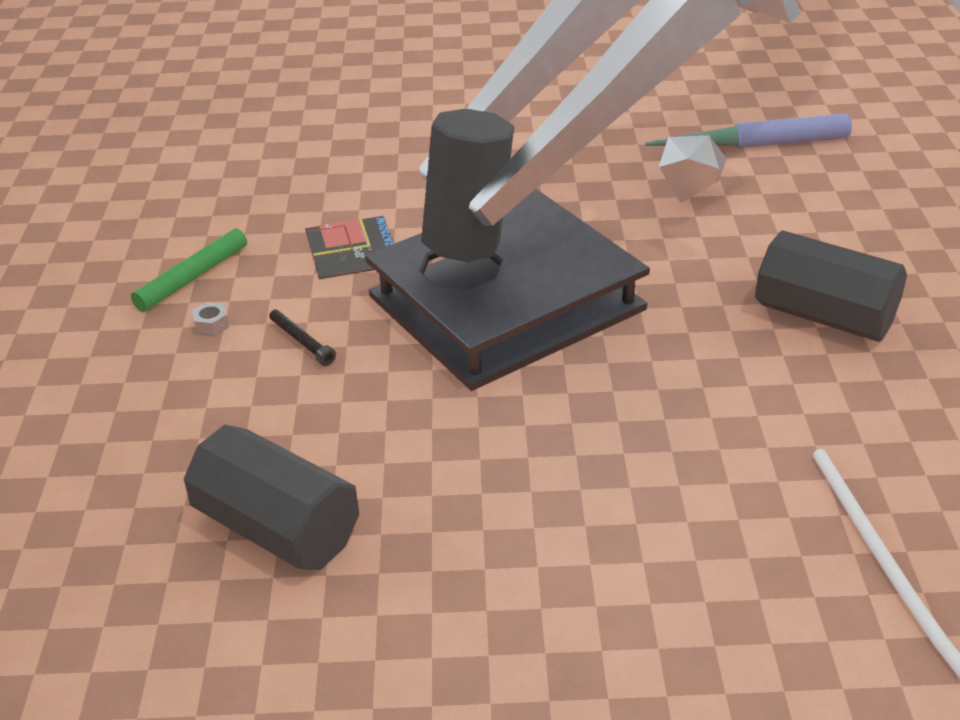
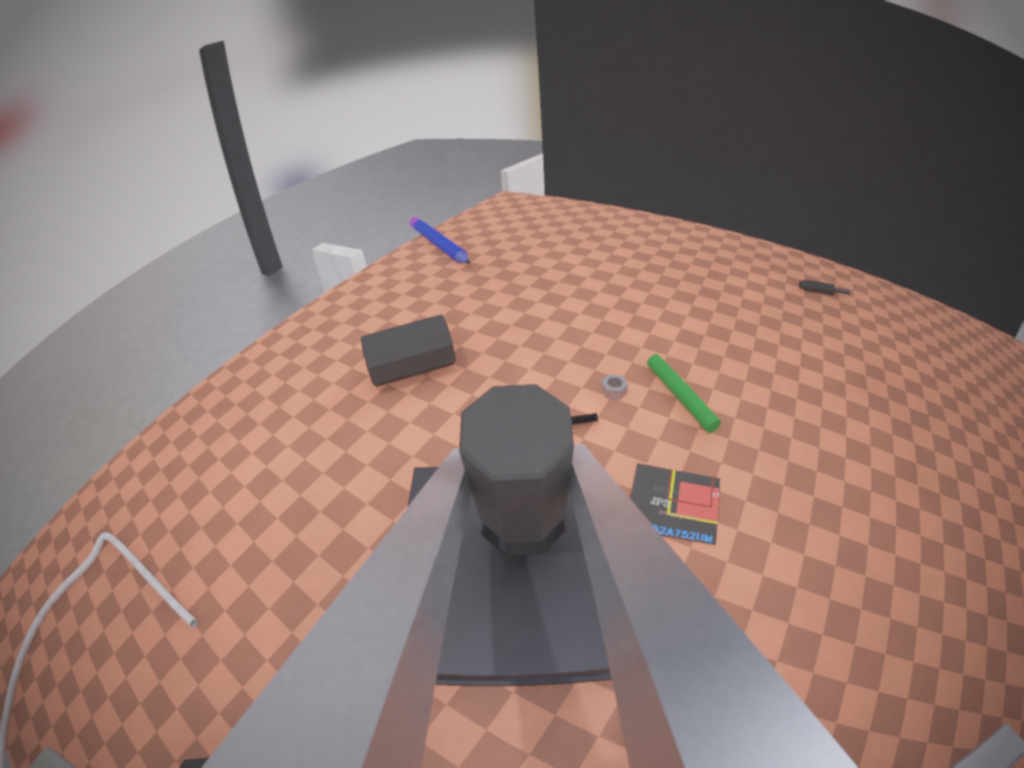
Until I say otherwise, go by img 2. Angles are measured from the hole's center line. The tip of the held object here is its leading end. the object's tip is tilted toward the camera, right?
no
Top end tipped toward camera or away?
toward
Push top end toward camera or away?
away
